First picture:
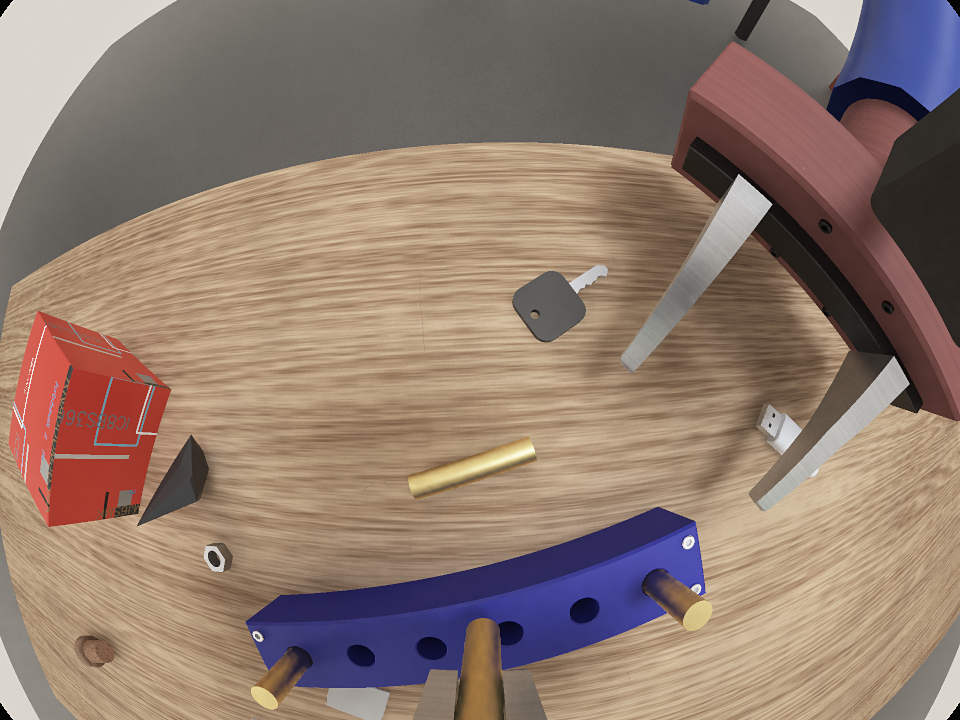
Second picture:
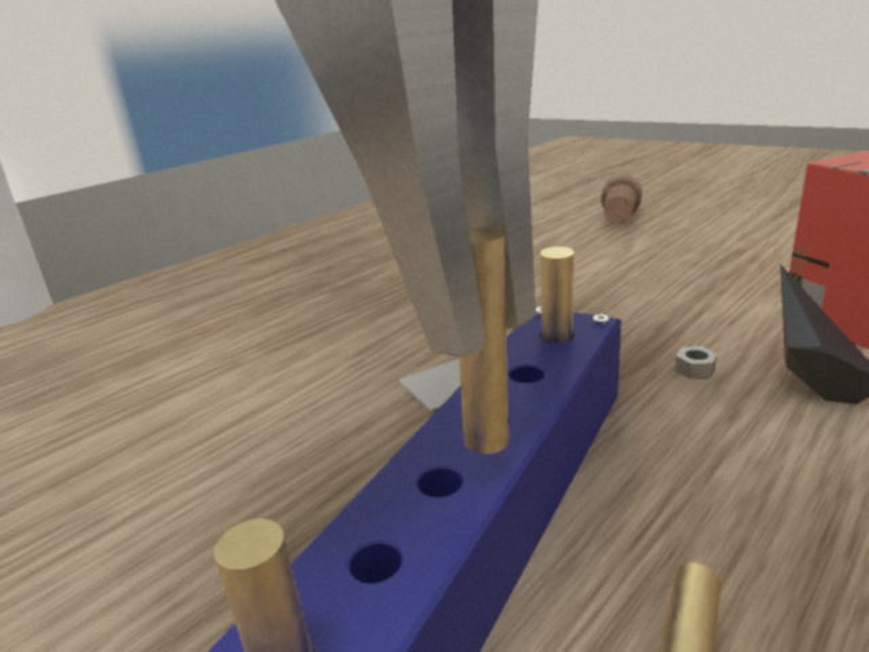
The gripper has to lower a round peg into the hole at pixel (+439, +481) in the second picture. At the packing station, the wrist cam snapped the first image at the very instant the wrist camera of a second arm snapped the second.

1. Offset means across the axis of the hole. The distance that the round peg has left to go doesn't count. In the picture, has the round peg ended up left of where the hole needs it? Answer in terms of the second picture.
No
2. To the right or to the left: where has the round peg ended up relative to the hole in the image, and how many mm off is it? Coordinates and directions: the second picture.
To the right, 11.2 mm
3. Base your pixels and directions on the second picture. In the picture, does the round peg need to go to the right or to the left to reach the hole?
It needs to go to the left.
